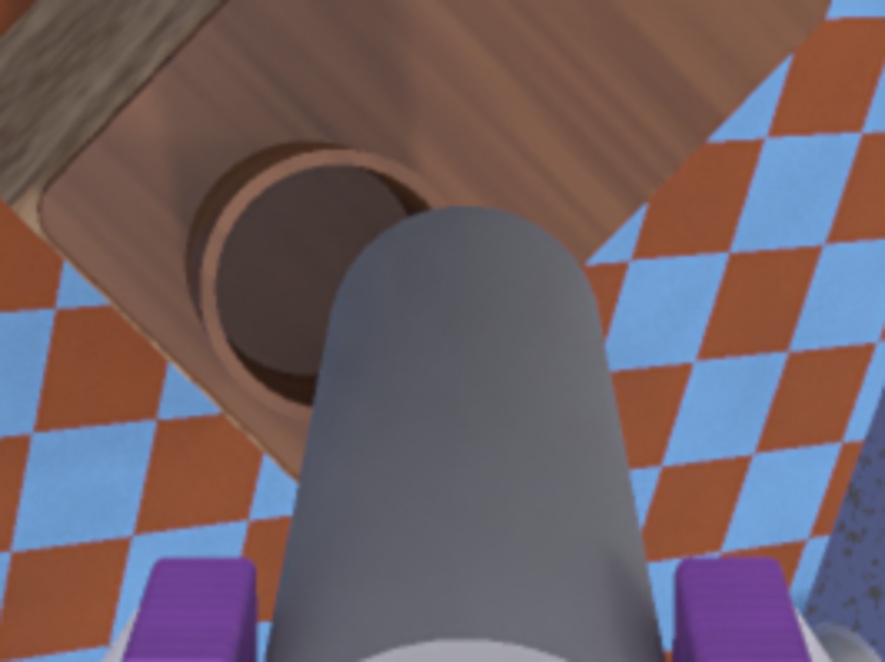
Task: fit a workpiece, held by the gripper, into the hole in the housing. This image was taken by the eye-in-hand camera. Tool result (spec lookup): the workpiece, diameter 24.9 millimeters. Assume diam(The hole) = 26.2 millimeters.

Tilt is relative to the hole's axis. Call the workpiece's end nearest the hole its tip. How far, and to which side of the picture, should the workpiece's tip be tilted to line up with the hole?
7.5° to the left
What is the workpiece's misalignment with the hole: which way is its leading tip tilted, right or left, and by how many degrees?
Right, 7.5 degrees
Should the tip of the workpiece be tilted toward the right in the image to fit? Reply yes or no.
no
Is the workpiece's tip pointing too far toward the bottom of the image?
No
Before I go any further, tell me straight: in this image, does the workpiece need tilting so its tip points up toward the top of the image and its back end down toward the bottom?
No
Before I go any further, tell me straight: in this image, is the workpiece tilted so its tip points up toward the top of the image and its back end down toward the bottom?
Yes
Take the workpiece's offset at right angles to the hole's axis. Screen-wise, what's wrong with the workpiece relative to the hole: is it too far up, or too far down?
It's too far down on the screen.
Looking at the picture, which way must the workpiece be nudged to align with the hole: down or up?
Up
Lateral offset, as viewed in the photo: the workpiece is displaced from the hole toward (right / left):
Right
